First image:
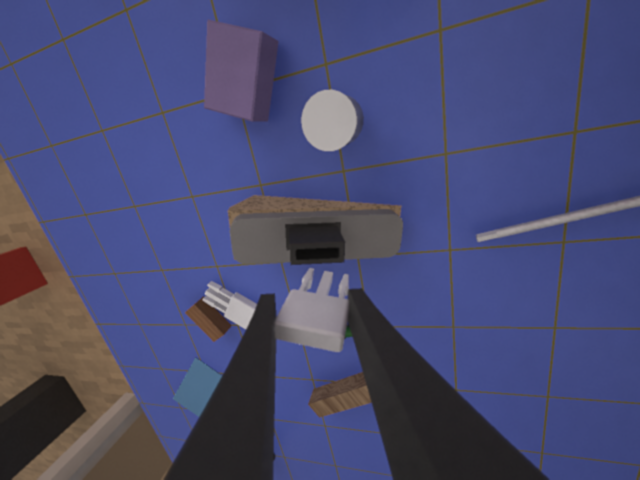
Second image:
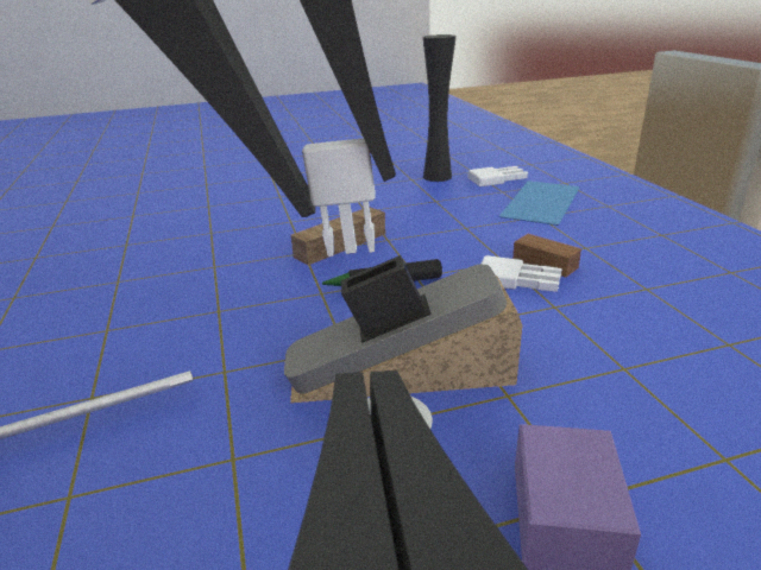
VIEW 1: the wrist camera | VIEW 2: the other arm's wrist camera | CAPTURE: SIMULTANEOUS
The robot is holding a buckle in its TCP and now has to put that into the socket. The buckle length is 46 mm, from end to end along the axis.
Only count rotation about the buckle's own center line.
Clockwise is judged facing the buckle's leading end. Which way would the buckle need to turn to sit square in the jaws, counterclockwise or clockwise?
clockwise
